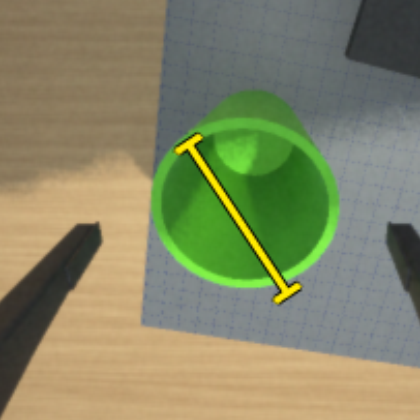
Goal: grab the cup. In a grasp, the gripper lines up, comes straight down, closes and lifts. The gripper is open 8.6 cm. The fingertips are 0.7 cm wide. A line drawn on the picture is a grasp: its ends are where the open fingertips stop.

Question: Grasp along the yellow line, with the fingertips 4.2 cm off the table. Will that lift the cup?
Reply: No.
